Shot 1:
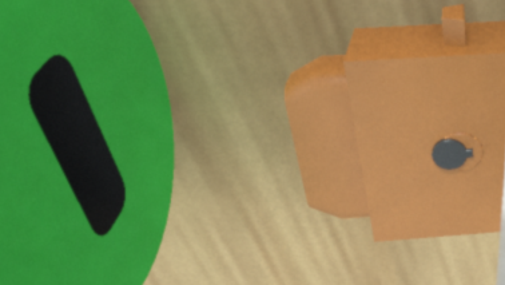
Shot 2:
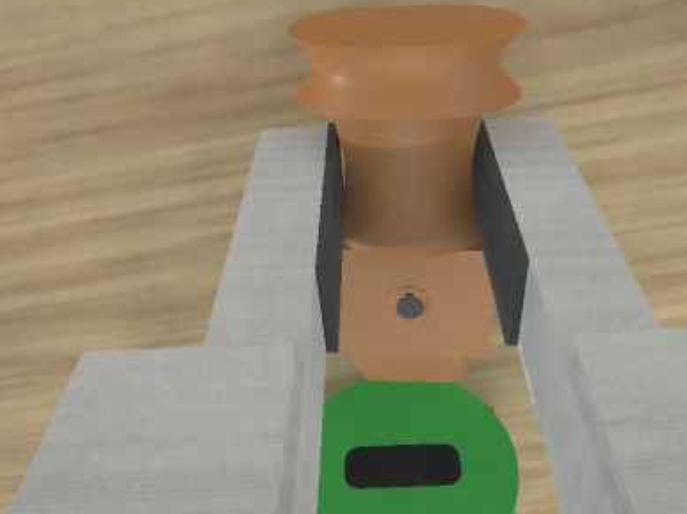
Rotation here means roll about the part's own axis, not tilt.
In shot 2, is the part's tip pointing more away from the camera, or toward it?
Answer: Away
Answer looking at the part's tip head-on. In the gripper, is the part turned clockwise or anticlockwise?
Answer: Anticlockwise
